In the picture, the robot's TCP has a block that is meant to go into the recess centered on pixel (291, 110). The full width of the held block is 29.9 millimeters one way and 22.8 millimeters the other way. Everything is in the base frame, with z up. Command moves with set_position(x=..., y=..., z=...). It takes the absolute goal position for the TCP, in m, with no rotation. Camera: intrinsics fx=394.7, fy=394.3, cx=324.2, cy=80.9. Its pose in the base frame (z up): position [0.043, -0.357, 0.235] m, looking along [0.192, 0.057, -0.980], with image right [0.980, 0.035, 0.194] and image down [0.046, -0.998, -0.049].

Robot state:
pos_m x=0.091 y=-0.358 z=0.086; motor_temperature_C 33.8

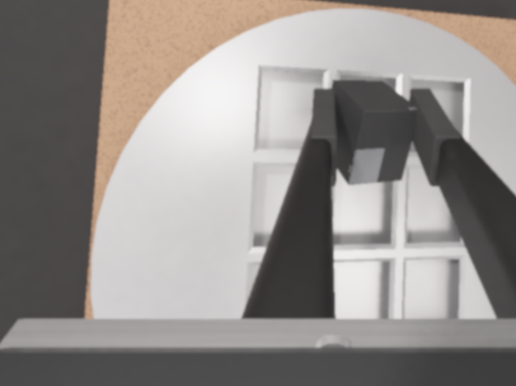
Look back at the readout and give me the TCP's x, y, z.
x=0.091 y=-0.358 z=0.086
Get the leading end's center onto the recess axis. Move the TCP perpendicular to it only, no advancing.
set_position(x=0.068, y=-0.358, z=0.086)
